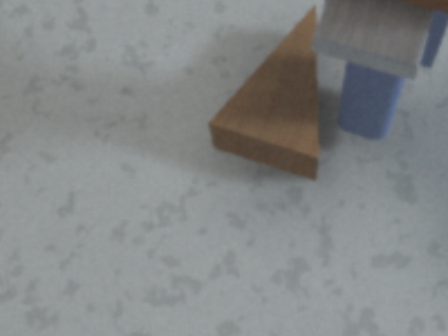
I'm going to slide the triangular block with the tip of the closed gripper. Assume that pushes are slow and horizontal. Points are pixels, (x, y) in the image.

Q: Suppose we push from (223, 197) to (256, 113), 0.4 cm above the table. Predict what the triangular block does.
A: It slides, and turns clockwise by about 20° (seen from above).
